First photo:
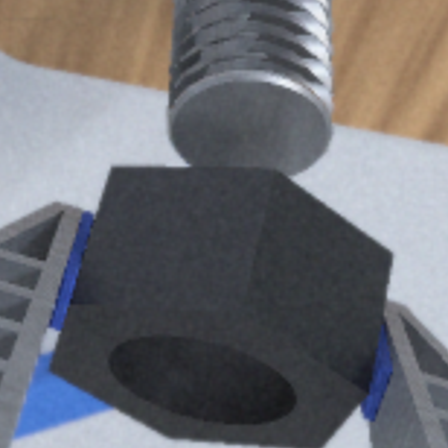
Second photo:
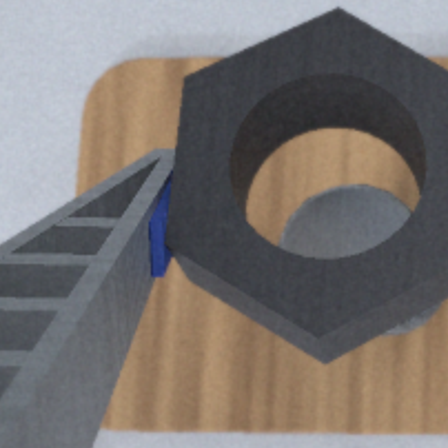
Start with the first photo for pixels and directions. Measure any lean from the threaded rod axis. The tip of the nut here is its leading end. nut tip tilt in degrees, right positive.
10
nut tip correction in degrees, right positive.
-10
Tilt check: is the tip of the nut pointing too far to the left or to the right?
right
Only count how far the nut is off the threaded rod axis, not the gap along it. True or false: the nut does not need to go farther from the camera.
True
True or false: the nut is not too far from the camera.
False
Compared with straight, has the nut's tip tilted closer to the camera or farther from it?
Closer to the camera.
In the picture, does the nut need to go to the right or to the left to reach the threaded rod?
It needs to go to the right.
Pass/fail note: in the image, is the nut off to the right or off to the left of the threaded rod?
Off to the left
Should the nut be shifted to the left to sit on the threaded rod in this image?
No
